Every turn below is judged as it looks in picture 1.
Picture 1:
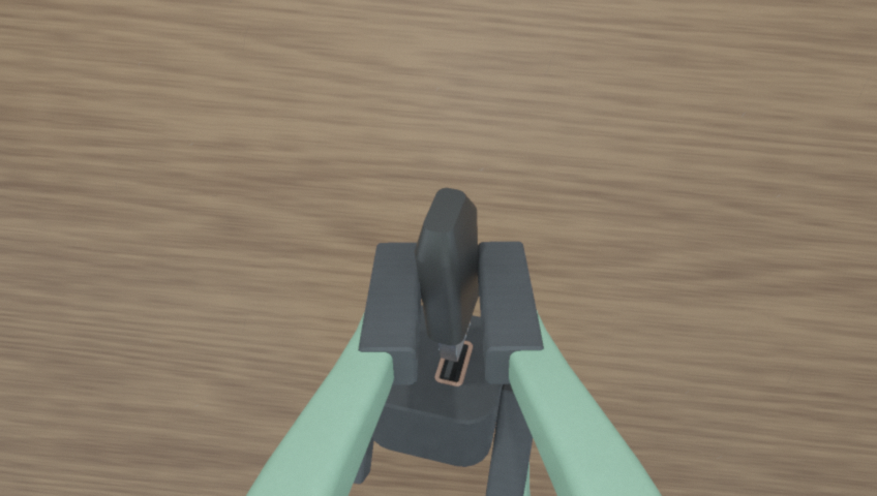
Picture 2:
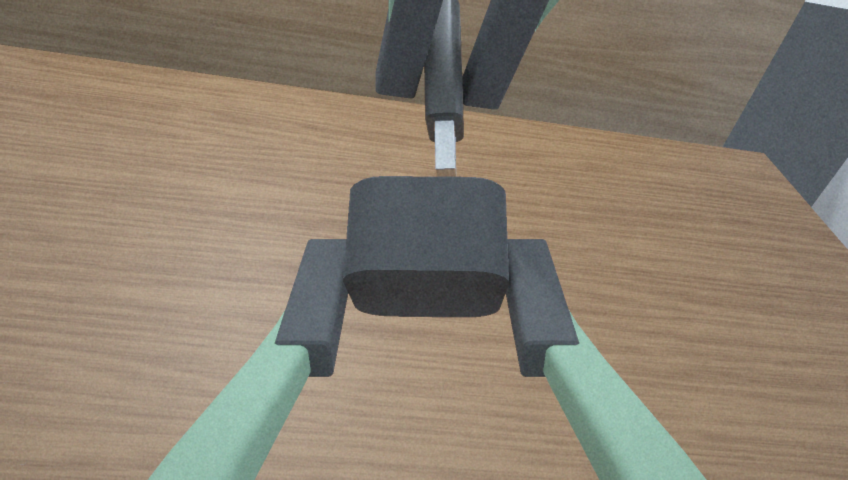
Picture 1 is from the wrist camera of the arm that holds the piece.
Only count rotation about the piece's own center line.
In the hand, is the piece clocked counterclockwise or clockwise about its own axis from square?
Clockwise
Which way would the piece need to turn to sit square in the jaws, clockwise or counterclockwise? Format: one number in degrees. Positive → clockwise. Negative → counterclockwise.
-17.8
